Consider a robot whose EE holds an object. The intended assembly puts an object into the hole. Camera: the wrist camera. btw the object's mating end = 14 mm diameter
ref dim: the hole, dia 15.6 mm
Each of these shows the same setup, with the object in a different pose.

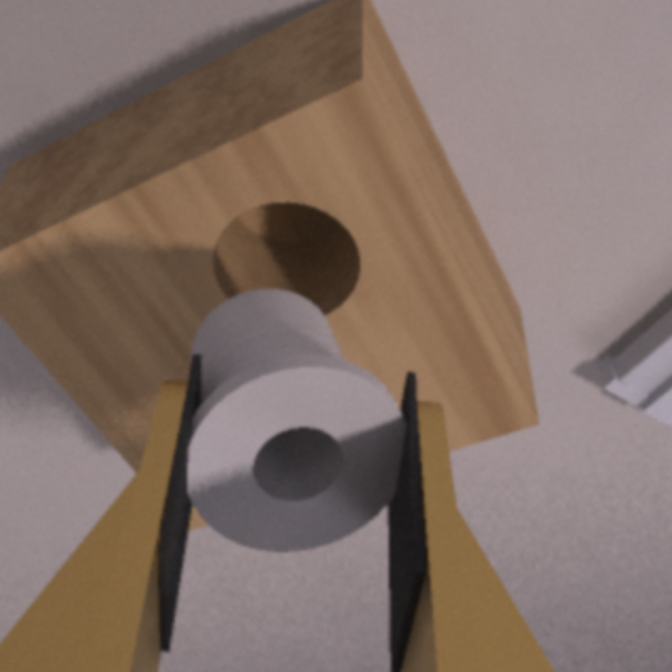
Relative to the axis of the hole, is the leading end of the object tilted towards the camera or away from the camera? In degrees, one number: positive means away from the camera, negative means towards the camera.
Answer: 11
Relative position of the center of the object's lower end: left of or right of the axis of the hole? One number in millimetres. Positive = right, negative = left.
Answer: -1.5
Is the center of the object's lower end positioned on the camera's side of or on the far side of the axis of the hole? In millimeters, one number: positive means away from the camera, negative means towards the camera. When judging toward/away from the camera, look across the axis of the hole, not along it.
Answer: 1.4
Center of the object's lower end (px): (262, 353)
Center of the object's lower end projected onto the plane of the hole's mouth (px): (271, 274)
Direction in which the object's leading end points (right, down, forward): [-0.12, -0.54, 0.83]
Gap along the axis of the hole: 12.9 mm

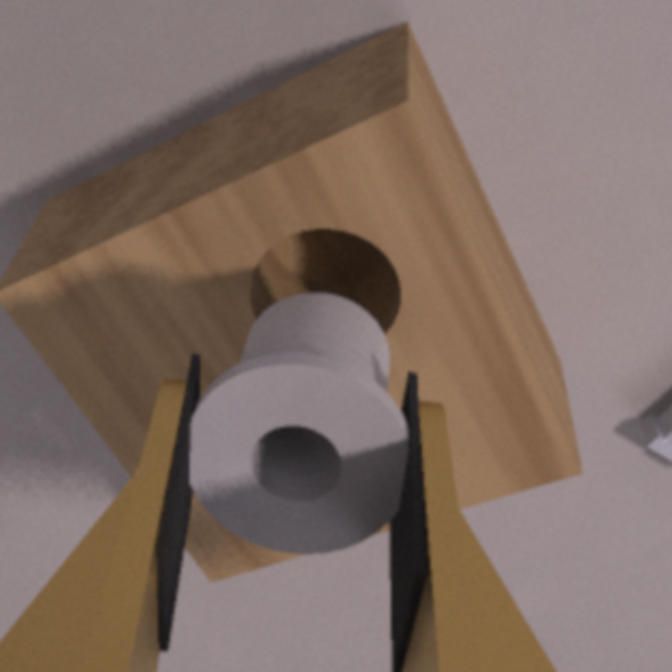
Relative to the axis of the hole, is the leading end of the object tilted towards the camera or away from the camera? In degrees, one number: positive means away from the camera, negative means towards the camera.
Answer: 6
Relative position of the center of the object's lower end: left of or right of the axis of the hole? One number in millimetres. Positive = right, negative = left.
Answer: -0.1
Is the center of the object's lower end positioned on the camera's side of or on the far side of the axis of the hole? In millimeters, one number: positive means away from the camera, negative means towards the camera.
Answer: 1.6
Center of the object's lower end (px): (316, 358)
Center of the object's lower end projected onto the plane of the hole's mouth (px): (322, 309)
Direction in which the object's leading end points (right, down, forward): [0.18, -0.52, 0.84]
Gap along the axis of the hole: 8.8 mm

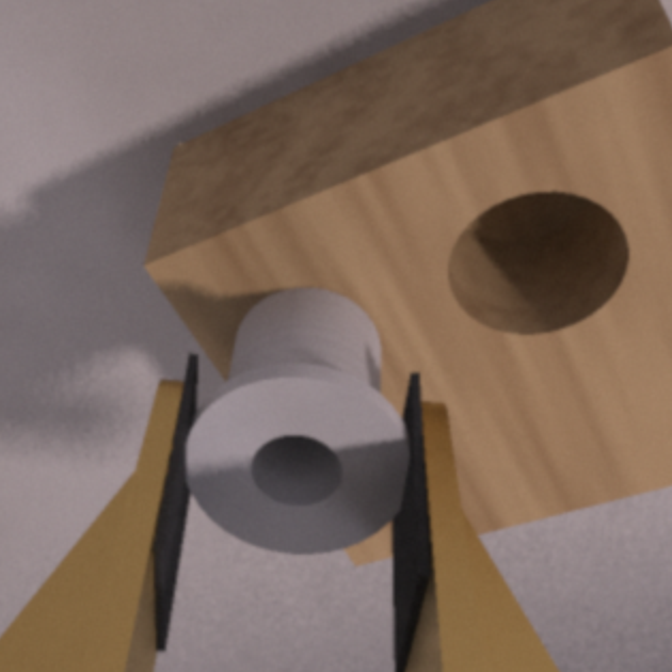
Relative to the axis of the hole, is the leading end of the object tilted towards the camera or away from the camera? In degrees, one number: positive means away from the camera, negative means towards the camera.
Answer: 7
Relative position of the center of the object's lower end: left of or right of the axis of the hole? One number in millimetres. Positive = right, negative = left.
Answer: -21.3
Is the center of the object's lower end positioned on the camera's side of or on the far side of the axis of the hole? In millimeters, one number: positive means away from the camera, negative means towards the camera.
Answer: 7.2
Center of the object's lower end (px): (307, 350)
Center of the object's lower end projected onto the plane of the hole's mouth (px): (307, 344)
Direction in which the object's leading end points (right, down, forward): [0.13, -0.59, 0.80]
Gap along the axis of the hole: 1.0 mm

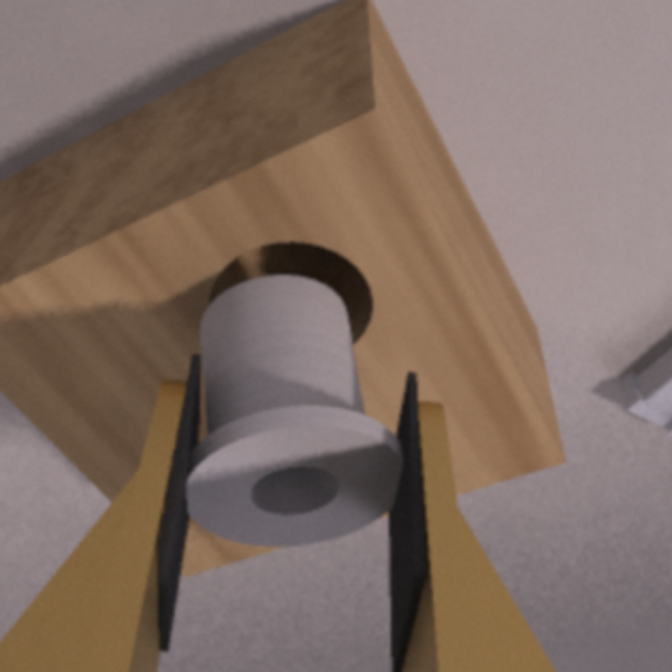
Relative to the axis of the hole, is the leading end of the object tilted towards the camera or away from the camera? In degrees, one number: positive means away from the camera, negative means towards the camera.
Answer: -8
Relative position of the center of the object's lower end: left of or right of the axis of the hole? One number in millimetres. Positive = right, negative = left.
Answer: -1.6
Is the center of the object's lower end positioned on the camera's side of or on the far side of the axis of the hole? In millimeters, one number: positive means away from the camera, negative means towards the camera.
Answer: 1.2
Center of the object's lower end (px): (273, 326)
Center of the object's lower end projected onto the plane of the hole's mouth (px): (273, 316)
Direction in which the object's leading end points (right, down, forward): [-0.06, -0.80, 0.59]
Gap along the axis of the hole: 1.5 mm

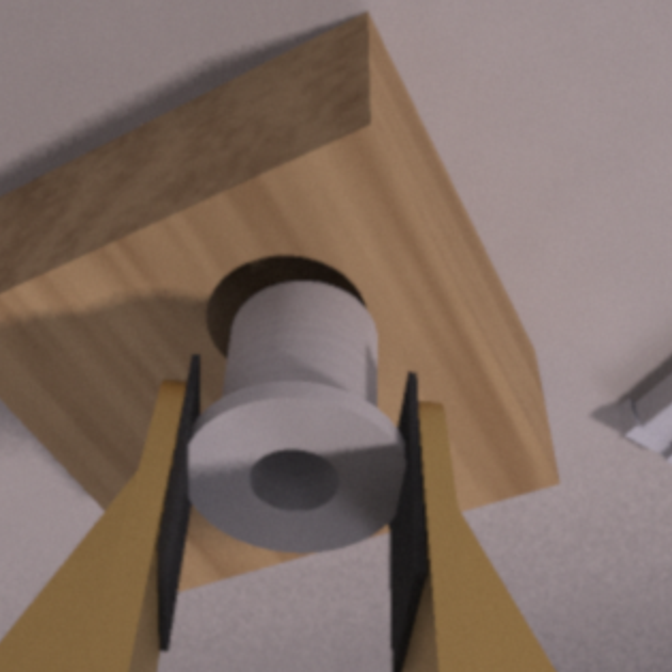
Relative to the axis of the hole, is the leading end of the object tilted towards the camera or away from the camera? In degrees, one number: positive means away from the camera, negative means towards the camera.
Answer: 1
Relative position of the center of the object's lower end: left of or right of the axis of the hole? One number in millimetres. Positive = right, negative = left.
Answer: 1.8
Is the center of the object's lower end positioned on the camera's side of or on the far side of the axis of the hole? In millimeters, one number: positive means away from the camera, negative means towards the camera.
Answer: 1.4
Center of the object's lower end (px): (303, 340)
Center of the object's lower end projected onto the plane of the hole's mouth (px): (303, 333)
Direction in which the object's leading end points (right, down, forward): [0.11, -0.68, 0.72]
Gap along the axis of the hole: 1.0 mm

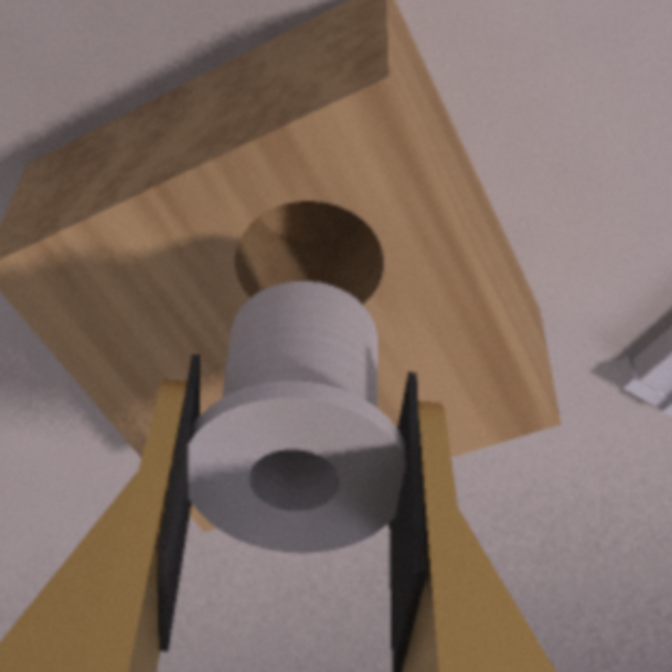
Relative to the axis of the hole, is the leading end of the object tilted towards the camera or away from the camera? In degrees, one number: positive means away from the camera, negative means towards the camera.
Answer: 0
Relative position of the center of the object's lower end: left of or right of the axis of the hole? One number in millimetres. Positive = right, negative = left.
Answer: 0.0
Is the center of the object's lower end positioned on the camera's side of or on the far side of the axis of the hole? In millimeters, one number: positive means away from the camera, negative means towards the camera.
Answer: 0.0
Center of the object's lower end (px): (303, 340)
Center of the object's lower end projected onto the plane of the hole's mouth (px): (308, 264)
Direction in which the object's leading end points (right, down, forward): [0.11, -0.68, 0.72]
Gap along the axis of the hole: 12.4 mm

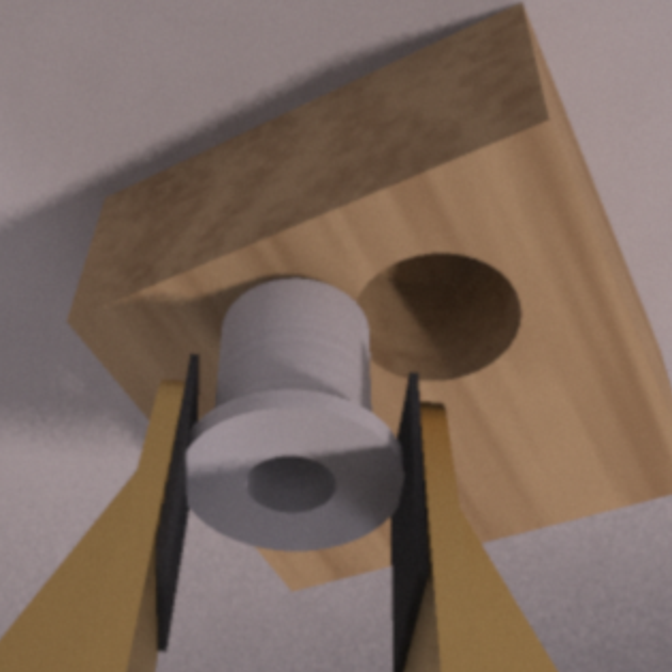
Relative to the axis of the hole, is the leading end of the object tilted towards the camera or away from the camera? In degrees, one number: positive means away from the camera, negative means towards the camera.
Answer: -2
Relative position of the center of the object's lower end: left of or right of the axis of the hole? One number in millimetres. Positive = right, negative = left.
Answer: -13.2
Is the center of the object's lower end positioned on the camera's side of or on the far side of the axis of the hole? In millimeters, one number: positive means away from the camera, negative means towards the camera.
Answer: 1.1
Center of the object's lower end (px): (294, 335)
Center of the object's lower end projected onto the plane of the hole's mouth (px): (295, 329)
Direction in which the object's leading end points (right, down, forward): [0.08, -0.73, 0.68]
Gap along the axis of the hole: 0.8 mm

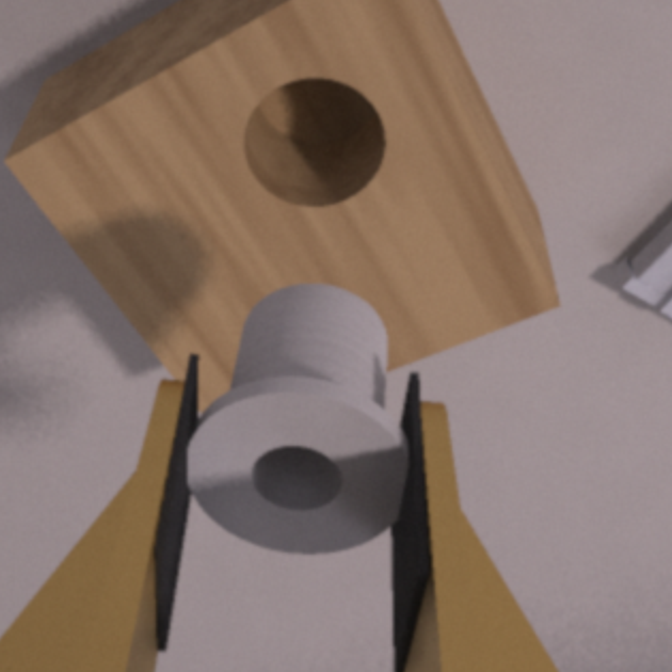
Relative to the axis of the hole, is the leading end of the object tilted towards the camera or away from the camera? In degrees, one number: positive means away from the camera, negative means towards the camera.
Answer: 0
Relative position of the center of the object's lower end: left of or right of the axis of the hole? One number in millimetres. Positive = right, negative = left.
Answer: 1.3
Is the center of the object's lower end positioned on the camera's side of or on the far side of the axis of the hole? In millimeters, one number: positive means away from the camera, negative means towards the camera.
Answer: 7.1
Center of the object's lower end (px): (314, 343)
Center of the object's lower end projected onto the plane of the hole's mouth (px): (321, 202)
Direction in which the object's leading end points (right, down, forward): [0.15, -0.66, 0.74]
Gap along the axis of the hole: 26.4 mm
